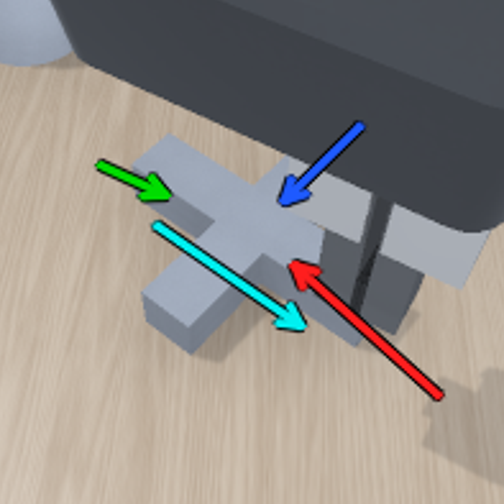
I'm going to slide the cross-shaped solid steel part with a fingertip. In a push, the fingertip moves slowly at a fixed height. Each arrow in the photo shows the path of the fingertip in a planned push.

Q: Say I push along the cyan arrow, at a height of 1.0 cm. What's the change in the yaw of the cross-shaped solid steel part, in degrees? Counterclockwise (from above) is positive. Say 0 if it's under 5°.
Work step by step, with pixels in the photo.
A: The push goes from [156, 225] to [301, 325].
In the photo, it goes mostly right.
The center of mass is at [257, 234].
The push's line passes below the center of mass.
Pushing right, below the center of mass, turns it counterclockwise.
Answer: 44
